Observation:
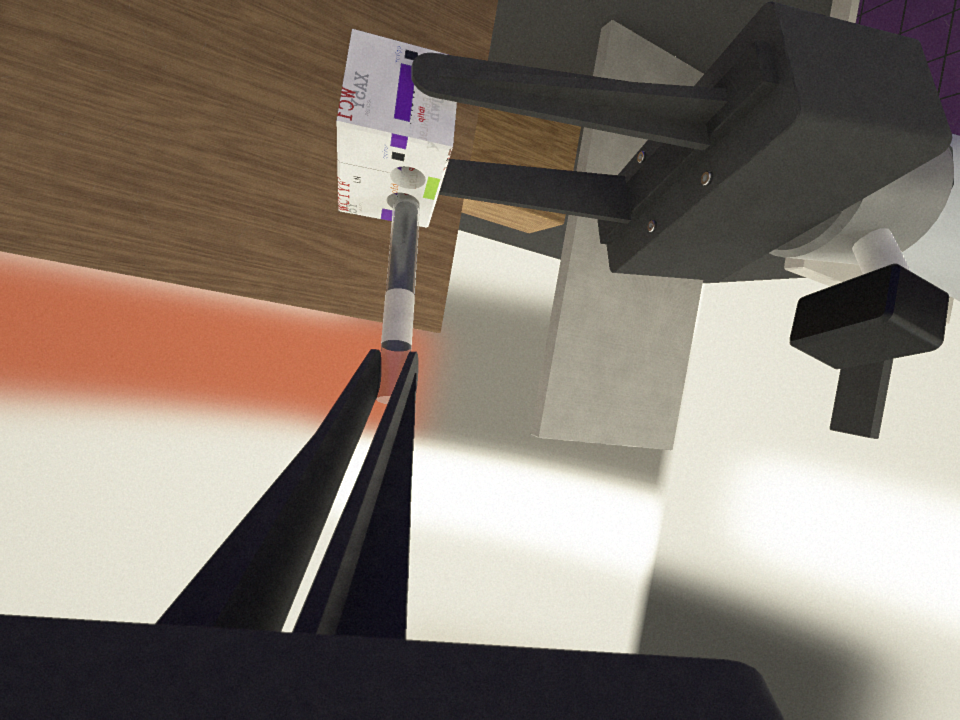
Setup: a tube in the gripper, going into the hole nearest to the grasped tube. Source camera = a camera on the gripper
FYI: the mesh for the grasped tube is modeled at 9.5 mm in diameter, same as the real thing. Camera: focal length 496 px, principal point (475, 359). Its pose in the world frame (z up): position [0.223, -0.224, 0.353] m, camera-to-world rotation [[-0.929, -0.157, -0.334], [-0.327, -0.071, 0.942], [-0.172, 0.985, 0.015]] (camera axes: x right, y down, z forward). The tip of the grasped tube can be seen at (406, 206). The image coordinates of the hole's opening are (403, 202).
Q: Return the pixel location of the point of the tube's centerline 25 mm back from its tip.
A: (402, 267)

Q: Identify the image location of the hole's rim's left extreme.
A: (386, 199)

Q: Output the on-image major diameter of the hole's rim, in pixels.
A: 33 px

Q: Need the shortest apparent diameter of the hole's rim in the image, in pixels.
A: 19 px

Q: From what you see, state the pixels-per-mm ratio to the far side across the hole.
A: 1.6

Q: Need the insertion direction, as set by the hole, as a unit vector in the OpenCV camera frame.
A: [0.06, -0.96, 0.28]

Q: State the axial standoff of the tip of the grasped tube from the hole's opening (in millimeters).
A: 1.4 mm

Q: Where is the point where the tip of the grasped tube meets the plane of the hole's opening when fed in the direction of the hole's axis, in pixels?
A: (407, 202)

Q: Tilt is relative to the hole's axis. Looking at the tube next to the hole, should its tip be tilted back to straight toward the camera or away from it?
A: Its tip should be tilted back toward the camera.

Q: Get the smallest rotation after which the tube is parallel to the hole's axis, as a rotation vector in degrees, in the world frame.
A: [-5, 1, 0]

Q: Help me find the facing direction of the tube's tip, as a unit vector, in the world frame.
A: [0.02, 0.40, -0.91]

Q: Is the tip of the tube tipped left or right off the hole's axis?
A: left

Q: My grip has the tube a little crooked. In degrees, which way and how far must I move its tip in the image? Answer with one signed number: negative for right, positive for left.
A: -2°

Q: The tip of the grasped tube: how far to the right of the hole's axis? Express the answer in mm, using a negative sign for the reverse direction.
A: 1.4

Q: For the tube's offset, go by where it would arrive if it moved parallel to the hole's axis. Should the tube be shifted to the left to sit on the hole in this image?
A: Yes

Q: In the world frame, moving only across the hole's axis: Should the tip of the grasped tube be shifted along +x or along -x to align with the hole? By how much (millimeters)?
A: +x, 1.4 mm
